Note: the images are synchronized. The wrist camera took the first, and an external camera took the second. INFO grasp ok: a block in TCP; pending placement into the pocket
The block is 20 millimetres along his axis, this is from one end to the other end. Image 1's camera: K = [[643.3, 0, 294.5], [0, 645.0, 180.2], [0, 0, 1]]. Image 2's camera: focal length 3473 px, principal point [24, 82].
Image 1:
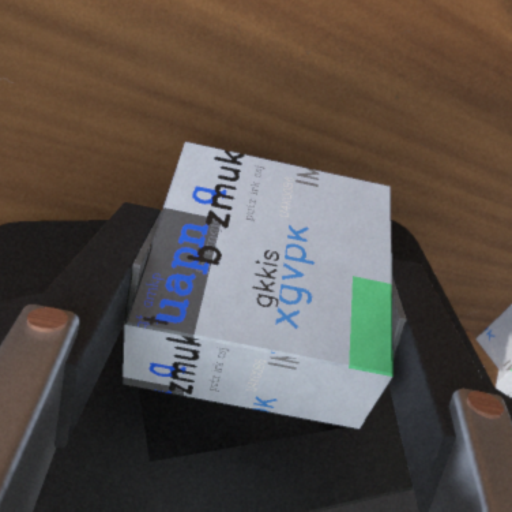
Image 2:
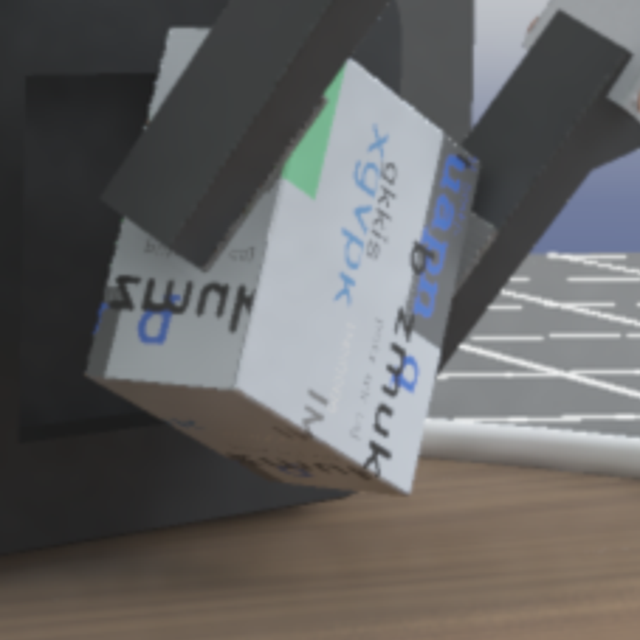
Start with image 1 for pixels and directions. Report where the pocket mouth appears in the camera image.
[236, 341]
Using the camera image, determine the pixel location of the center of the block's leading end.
[258, 306]
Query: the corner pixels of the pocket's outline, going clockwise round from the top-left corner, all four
[120, 264], [298, 256], [361, 424], [149, 462]
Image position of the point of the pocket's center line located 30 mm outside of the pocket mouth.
[279, 252]
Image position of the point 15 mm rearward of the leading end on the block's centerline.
[272, 261]
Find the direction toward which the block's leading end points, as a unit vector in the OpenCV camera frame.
[-0.20, 0.69, 0.70]
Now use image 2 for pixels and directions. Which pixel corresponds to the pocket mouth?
[144, 250]
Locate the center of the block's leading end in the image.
[217, 259]
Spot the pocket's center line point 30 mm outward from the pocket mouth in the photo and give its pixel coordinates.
[341, 269]
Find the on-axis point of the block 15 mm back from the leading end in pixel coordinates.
[327, 267]
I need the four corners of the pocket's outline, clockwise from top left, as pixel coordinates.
[25, 75], [261, 70], [253, 412], [18, 443]
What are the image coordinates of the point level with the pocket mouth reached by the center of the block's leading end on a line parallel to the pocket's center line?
[137, 251]
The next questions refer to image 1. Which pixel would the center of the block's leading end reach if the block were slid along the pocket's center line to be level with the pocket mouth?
[242, 340]
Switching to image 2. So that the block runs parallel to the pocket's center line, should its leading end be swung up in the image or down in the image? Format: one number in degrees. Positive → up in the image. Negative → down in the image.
1
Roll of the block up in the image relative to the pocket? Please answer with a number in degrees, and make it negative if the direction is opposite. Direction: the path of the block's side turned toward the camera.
23
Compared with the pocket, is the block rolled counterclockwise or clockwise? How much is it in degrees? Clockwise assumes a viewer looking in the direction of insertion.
23° clockwise
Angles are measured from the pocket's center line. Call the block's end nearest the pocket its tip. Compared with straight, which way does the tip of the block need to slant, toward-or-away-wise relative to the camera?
Away from the camera
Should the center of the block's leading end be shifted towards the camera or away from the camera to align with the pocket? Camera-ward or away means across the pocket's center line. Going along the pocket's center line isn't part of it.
Away
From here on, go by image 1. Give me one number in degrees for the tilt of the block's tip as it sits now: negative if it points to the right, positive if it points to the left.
-6°
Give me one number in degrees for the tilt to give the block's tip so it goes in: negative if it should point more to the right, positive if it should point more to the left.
+6°
